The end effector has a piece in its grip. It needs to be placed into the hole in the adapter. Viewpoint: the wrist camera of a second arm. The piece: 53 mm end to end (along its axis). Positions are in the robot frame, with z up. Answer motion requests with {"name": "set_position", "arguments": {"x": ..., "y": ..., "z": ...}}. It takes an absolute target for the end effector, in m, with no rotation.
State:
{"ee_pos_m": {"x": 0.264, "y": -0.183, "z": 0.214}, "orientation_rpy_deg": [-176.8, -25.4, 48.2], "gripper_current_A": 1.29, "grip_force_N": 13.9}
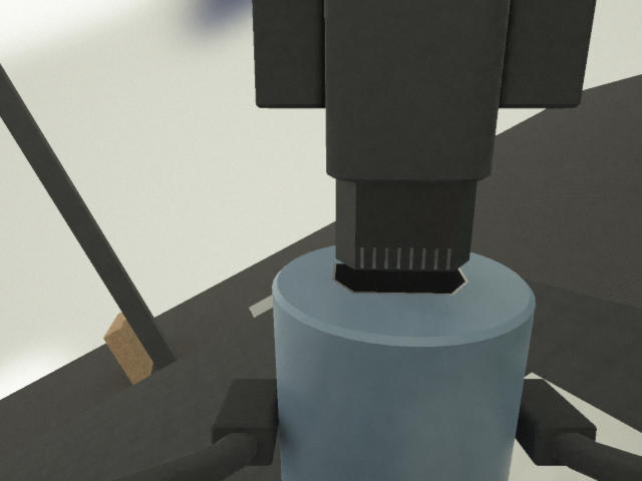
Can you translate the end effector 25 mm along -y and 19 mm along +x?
{"name": "set_position", "arguments": {"x": 0.283, "y": -0.208, "z": 0.214}}
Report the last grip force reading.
13.9 N
